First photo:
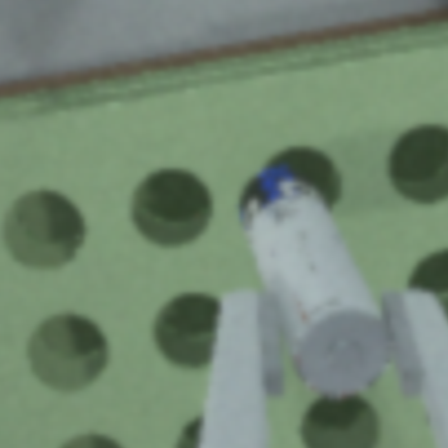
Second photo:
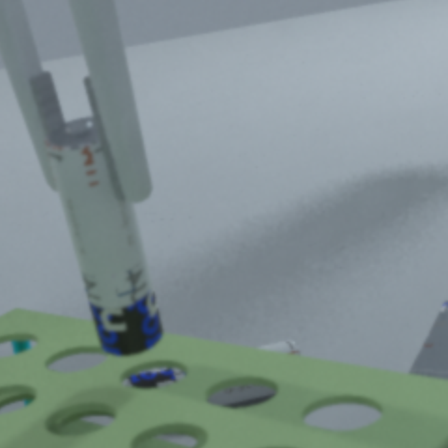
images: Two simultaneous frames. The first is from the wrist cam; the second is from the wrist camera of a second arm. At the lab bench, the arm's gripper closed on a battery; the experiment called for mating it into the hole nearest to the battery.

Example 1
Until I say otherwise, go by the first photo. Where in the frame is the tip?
[278, 203]

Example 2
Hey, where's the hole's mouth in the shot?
[300, 186]

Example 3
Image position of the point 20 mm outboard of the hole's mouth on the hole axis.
[308, 214]

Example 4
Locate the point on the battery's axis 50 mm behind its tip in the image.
[343, 353]

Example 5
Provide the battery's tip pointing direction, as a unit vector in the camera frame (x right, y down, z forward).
[-0.14, -0.33, 0.93]

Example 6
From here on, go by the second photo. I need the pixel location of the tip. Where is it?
[131, 338]

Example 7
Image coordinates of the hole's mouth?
[153, 374]

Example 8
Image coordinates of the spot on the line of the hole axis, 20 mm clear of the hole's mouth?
[140, 289]

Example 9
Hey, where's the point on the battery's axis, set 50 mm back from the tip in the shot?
[79, 131]

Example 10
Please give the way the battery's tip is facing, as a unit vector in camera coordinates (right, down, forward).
[0.22, 0.80, 0.56]

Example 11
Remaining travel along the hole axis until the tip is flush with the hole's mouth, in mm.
8.0 mm

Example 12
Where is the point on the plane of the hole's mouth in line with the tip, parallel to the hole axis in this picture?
[137, 371]

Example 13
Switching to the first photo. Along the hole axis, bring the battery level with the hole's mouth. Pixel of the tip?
[275, 192]

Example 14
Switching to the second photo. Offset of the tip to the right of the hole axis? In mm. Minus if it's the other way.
-3.5

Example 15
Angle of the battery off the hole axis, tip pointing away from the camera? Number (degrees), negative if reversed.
+13

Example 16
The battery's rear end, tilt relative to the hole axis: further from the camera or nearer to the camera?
Nearer

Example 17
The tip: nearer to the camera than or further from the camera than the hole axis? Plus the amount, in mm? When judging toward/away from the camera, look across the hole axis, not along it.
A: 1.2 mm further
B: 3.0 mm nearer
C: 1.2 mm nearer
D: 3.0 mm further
D

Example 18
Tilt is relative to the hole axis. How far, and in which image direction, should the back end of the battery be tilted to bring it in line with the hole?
4° to the right
